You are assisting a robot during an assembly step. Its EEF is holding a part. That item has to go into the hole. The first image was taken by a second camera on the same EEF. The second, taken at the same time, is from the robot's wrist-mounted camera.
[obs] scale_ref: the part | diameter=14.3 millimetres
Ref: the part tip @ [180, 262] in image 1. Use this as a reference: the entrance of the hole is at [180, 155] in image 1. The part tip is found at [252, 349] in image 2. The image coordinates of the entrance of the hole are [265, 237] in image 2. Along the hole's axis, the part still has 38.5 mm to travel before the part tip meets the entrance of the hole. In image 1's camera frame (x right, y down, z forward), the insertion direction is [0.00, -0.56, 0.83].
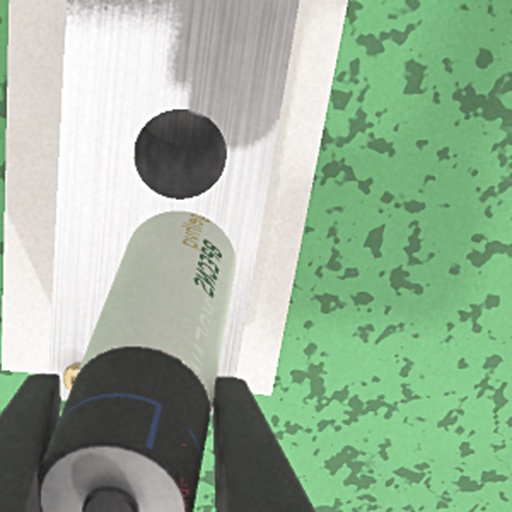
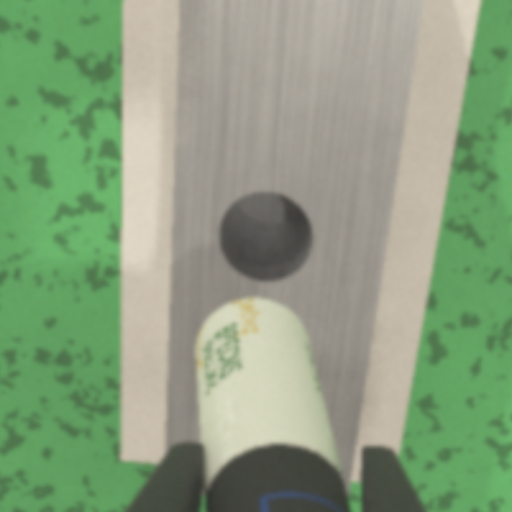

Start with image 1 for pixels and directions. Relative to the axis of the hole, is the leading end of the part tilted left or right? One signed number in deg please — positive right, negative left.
7
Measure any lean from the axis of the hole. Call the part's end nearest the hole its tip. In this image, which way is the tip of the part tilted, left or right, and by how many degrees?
Right, 7 degrees
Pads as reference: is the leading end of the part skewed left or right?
Right
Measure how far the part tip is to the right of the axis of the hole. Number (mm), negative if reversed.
0.0
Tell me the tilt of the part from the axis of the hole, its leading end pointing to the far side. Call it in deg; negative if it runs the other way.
0
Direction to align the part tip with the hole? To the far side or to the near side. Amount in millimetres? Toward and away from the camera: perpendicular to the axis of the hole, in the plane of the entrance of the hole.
0.0 mm
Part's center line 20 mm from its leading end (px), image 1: [159, 339]
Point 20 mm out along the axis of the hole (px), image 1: [180, 204]
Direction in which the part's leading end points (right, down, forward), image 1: [0.13, -0.55, 0.82]
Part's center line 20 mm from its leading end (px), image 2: [265, 431]
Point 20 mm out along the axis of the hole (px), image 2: [259, 289]
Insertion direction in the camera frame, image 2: [0.00, -0.56, 0.83]
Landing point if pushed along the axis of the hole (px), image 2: [266, 237]
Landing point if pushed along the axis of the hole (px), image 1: [179, 155]
